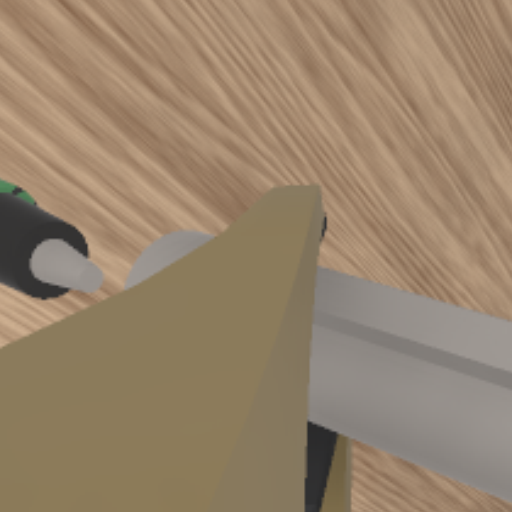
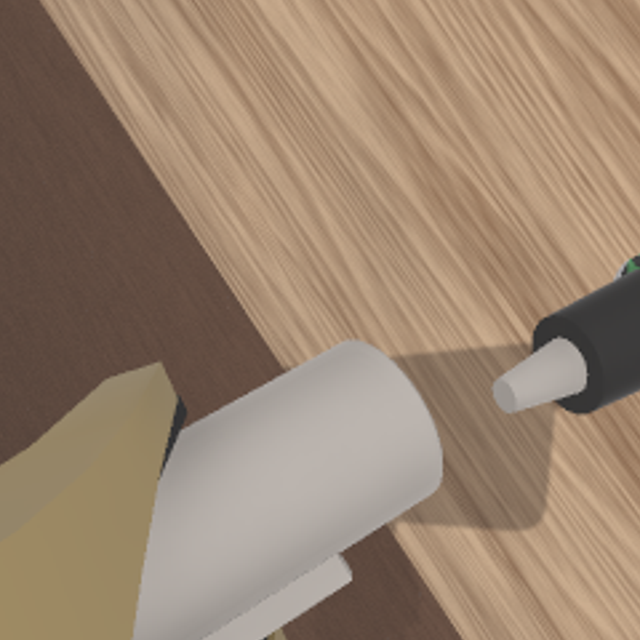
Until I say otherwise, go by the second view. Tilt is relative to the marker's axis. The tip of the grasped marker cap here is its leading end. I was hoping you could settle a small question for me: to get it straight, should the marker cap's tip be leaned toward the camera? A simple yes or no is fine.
No

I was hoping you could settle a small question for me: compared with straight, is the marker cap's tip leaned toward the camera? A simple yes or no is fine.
Yes

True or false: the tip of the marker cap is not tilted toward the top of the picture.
False

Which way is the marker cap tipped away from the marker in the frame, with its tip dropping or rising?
rising

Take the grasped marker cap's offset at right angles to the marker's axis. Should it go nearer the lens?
Yes

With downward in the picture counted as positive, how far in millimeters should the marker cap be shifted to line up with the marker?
+3 mm
